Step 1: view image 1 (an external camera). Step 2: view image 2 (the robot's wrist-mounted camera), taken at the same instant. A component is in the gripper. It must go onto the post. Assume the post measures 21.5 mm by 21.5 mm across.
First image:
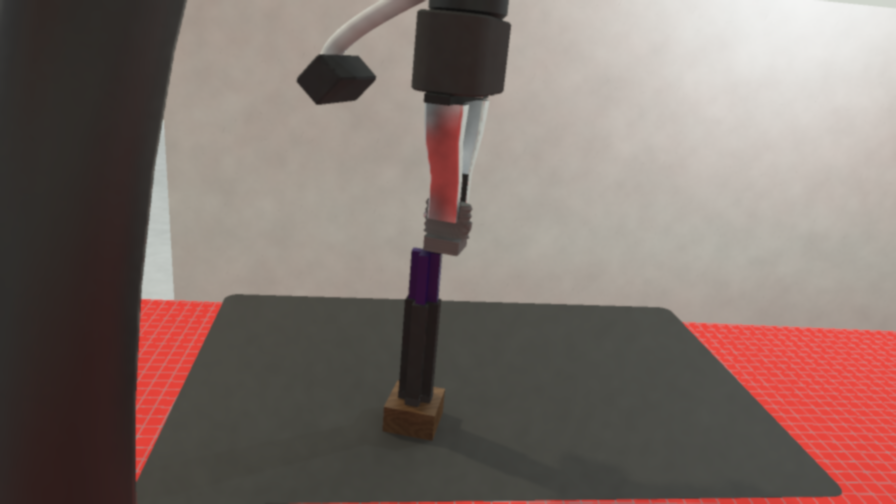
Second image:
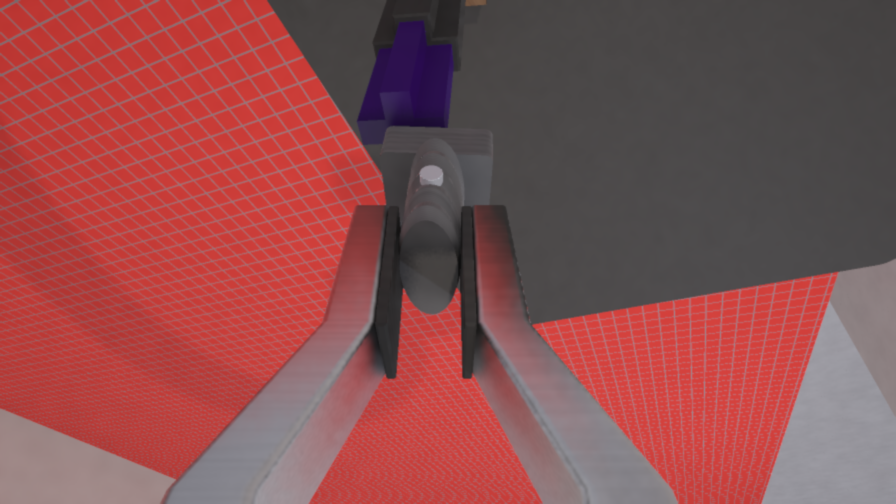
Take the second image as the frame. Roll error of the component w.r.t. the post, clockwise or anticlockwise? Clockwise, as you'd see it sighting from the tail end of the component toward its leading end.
Clockwise
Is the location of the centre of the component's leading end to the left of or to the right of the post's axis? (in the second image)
Right
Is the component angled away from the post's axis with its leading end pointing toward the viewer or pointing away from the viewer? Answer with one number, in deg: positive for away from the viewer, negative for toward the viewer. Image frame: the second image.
0
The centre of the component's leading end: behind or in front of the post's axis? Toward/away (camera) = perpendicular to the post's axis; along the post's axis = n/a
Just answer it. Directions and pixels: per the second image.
Behind
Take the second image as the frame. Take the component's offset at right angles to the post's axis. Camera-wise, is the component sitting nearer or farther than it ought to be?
farther
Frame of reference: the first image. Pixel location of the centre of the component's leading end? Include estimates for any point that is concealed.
(445,247)
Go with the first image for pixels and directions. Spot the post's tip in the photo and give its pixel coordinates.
(427,250)
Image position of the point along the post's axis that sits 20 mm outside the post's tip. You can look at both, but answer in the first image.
(429,224)
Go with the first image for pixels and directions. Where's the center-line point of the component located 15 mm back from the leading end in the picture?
(446,228)
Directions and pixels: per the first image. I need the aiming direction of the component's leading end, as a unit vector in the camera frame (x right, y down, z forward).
[-0.09, 0.94, 0.34]
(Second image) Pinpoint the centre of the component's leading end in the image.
(439,169)
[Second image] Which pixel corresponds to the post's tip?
(402,131)
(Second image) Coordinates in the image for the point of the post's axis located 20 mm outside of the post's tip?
(391,184)
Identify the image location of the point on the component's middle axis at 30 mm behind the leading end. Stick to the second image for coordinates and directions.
(430,256)
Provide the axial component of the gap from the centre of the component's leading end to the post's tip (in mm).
1 mm
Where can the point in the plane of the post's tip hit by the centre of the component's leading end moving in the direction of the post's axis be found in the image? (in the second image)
(440,166)
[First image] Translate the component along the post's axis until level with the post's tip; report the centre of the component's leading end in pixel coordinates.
(444,249)
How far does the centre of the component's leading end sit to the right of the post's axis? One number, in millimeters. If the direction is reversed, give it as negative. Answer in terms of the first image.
13
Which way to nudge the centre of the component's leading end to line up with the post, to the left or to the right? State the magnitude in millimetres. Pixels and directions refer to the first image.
Left, 13 mm
